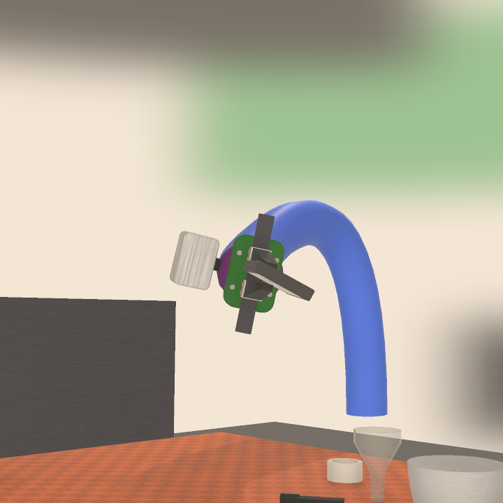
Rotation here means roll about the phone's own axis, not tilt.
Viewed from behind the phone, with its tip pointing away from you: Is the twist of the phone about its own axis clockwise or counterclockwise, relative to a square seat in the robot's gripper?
counterclockwise
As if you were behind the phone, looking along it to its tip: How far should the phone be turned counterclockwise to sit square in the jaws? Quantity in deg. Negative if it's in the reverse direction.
-17
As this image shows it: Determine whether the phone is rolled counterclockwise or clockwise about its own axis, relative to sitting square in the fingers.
clockwise
